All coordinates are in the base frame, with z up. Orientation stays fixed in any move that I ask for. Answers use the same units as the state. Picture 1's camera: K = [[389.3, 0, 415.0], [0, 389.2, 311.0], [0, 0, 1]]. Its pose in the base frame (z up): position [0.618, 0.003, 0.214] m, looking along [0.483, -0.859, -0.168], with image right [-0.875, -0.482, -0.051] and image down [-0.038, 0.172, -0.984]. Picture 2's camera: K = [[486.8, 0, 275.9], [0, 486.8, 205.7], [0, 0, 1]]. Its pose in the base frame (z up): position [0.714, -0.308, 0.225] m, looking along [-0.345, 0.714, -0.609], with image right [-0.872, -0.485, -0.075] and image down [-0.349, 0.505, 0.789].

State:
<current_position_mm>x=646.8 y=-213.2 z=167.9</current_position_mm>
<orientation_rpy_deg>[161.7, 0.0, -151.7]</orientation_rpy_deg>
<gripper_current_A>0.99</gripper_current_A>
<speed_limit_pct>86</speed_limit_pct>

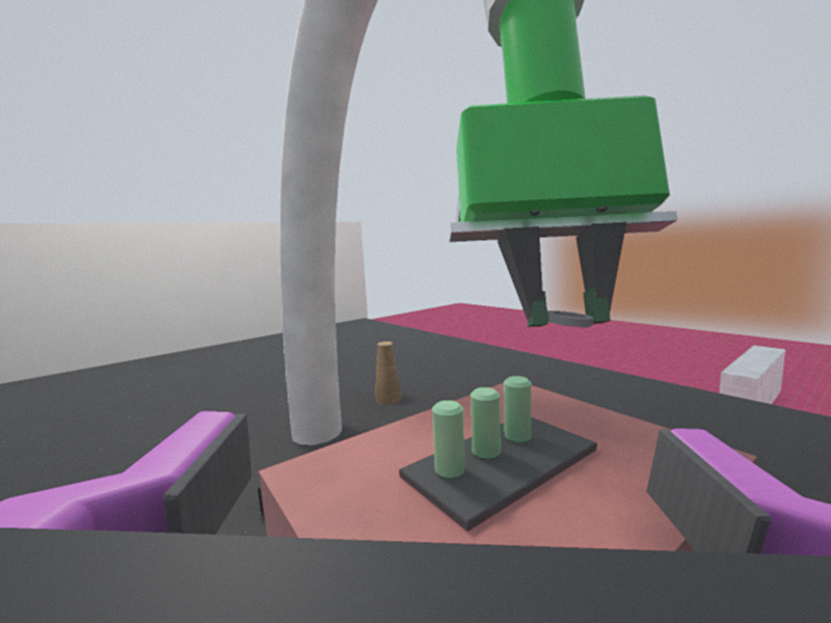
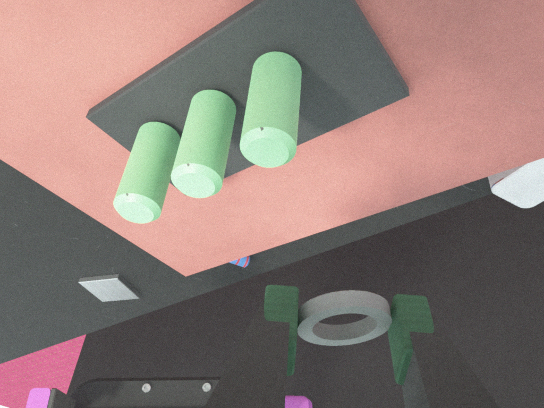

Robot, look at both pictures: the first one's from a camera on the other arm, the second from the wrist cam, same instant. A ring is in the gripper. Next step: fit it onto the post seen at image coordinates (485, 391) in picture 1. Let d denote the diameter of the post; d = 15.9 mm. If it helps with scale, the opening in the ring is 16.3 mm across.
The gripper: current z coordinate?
167.9
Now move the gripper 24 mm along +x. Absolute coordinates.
x=670.8 y=-213.2 z=167.9
